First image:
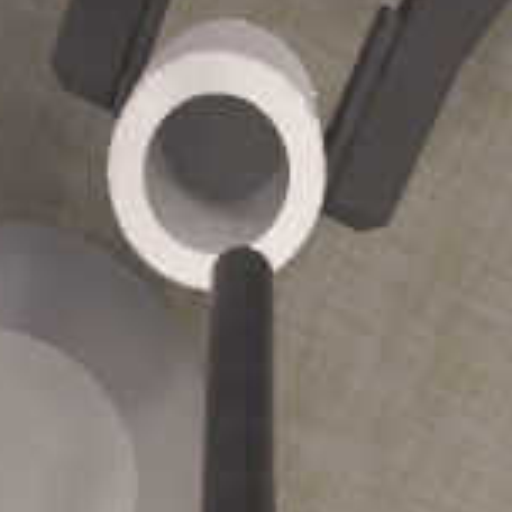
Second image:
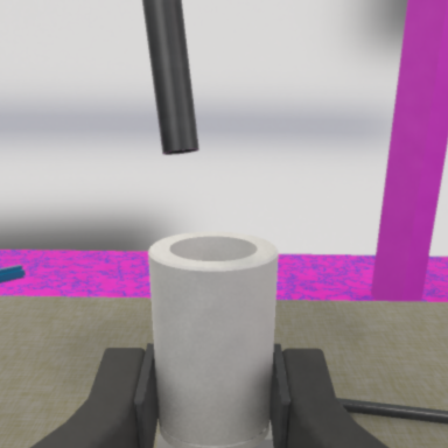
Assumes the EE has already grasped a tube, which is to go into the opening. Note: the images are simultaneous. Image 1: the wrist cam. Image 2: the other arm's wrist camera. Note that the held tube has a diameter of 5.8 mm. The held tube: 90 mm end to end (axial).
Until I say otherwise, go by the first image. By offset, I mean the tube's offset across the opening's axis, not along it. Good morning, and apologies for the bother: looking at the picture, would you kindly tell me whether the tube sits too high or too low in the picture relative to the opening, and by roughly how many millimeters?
Too low, by 6.4 mm
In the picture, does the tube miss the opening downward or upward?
It misses downward in the picture.
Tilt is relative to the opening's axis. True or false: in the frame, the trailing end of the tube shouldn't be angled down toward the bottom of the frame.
True
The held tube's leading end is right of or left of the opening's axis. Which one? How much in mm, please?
Right, 2.8 mm
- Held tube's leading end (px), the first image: (241, 277)
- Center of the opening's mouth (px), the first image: (216, 175)
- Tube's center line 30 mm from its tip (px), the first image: (239, 460)
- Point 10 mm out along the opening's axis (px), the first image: (213, 193)
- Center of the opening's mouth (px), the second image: (213, 248)
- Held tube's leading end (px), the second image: (180, 151)
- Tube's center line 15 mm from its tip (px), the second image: (167, 42)
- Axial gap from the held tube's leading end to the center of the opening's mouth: 13.5 mm
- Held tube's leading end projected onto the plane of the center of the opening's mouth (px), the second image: (183, 239)
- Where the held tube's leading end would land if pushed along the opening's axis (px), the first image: (244, 247)
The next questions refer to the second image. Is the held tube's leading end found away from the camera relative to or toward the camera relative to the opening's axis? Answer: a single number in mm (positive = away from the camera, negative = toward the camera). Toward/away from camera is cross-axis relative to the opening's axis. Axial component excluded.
+5.0
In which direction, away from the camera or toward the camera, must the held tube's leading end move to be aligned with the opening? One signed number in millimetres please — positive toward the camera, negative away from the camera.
+5.0
